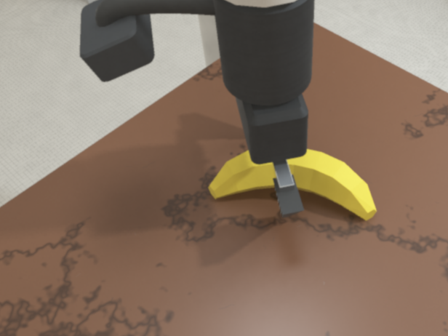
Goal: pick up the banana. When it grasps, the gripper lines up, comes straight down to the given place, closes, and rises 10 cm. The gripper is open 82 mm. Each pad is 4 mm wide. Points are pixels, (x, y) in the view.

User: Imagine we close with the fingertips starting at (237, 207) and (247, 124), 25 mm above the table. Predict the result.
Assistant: It slips out of the fingers as they lift.
